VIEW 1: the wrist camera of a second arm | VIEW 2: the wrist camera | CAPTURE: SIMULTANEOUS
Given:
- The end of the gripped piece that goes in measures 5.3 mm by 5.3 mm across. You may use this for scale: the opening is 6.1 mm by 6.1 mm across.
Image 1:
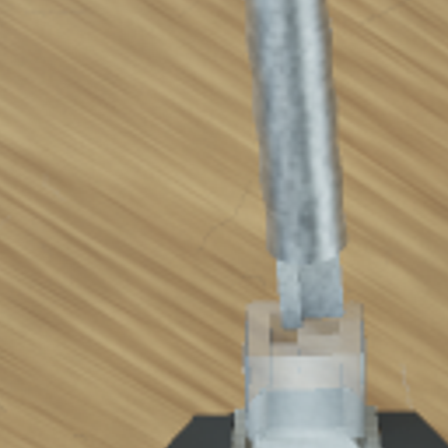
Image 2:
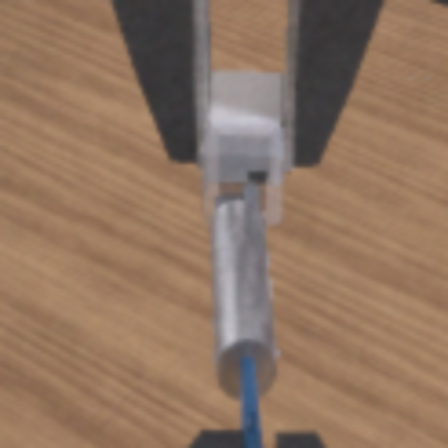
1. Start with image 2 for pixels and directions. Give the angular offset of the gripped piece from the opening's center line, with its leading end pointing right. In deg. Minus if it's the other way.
-4.0
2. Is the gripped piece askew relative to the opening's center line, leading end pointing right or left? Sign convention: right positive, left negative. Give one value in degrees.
-4.0
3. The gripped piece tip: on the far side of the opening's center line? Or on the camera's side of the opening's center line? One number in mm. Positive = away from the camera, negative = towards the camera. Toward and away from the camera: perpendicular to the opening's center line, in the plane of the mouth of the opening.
1
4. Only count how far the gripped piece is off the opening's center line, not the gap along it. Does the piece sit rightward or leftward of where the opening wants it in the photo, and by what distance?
Leftward, 1 mm
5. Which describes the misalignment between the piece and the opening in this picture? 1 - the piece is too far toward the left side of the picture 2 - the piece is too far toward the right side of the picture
1
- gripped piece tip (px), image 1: (313, 314)
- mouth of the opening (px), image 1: (304, 327)
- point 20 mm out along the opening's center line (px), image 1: (301, 104)
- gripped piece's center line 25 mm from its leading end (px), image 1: (288, 32)
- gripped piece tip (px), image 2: (235, 201)
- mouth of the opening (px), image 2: (242, 190)
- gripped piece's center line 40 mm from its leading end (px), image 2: (249, 413)
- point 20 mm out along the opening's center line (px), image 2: (236, 284)
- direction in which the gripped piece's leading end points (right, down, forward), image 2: [-0.05, -0.65, 0.76]
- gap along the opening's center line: 1 mm
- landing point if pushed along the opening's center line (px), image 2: (235, 199)
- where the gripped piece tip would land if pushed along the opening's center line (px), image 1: (313, 320)
